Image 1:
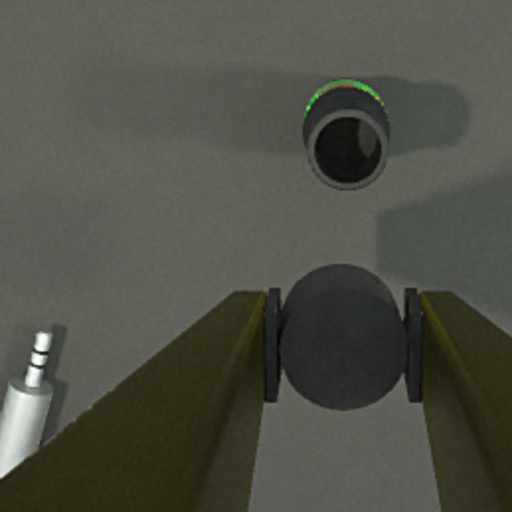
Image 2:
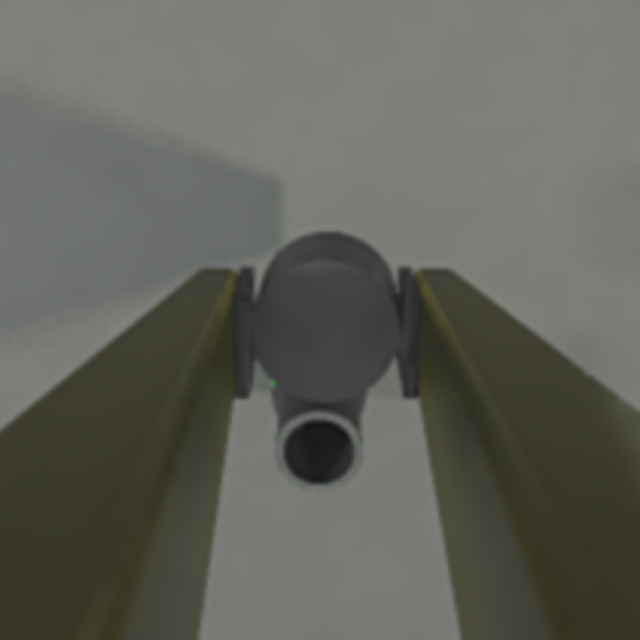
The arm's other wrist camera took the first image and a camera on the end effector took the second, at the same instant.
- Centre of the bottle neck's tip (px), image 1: (347, 150)
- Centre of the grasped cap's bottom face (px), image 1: (339, 320)
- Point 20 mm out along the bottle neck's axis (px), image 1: (349, 169)
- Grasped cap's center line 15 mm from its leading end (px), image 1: (344, 348)
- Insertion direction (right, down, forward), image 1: [0.00, -0.26, 0.97]
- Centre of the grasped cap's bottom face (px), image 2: (328, 296)
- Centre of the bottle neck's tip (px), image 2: (319, 452)
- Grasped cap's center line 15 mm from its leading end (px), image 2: (324, 330)
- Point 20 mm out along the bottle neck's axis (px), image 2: (319, 510)
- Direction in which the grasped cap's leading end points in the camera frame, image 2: [0.04, -0.26, 0.96]
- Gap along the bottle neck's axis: 7.2 mm
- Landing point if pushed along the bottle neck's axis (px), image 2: (328, 283)
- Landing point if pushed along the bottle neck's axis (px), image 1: (339, 308)
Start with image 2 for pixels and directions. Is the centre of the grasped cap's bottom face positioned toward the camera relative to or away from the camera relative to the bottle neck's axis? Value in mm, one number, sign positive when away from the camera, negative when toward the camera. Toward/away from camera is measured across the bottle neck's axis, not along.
-29.4
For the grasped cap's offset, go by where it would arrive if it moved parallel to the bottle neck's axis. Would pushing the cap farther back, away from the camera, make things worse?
No
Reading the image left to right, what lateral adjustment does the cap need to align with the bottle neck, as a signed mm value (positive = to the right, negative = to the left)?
-1.8 mm
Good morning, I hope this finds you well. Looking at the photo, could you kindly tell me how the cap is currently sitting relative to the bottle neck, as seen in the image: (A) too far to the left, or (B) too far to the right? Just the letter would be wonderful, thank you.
B
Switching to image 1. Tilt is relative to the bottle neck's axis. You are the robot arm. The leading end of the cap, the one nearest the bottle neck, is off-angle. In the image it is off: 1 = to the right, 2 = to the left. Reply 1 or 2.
2
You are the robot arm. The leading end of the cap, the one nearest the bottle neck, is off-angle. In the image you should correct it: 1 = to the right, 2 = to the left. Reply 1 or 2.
1
